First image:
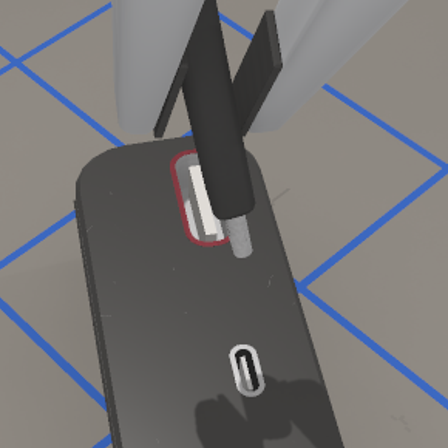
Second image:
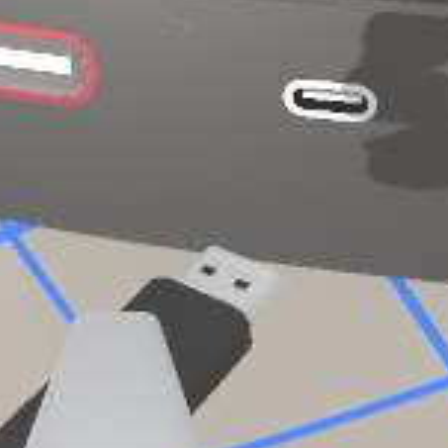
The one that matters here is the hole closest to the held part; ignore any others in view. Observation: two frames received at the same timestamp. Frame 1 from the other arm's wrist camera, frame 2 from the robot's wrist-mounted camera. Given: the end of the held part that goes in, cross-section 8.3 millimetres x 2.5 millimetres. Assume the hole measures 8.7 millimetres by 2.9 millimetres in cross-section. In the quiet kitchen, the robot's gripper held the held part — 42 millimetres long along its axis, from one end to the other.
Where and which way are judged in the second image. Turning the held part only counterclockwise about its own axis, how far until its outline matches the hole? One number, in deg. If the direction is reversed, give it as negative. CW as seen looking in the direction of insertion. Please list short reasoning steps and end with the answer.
Across its tip, its midline runs from (208, 250) to (282, 280)
Matched to the hole, that would run from (208, 250) to (282, 279)
So it's rolled about 1° clockwise
So: 1
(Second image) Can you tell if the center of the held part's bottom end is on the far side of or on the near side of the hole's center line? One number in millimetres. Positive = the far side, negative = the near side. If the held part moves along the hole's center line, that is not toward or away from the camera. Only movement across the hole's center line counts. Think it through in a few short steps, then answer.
The second image: tip at (245, 265), hole at (330, 100)
The first image: tip at (240, 243), hole at (246, 370)
Let g be the gap along the axis, d the offset away from the second image's camera, and s the offset to the right in the second image
s ≈ -1.4 mm
In the second image it looks 17.4 mm out along the axis: 0.49 g + 0.87 d + 0.01 s = 17.4
In the first image it looks -3.1 mm across the axis (right is positive): -1.0 d + 0.01 s = -3.1
Solving: g = 30.1 mm, d = 3.1 mm
So: 3.1
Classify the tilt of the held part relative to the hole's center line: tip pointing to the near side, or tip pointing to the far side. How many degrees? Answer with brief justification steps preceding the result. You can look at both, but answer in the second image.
Tip at (245, 265)
10 mm back along its center line: (183, 332)
If it were straight, that would be at (217, 327)
The difference has a component of 22.6 px to the far side
At about 8.5 px/mm, that's 22.6 / 8.5 = 2.7 mm
Its tail end leans asin(2.7 / 10) = 16° that way, so its tip points to the near side
So: near side, 16°
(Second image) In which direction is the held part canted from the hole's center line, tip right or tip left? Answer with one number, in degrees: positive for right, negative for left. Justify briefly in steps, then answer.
Tip at (245, 265)
10 mm back along its center line: (183, 332)
If it were straight, that would be at (217, 327)
The difference has a component of 29.5 px left
At about 11.36 px/mm, that's 29.5 / 11.36 = 2.6 mm
Its tail end leans asin(2.6 / 10) = 15° that way, so its tip points right
So: 15
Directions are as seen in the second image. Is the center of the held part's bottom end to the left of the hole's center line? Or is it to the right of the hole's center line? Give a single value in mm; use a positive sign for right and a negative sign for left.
-1.4
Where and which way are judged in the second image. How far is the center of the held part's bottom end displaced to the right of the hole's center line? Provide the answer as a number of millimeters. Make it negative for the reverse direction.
-1.4
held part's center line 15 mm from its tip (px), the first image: (218, 142)
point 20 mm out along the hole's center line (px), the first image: (256, 297)
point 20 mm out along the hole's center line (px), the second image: (292, 192)
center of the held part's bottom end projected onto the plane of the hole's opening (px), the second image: (309, 118)
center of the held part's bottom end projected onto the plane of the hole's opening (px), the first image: (229, 361)
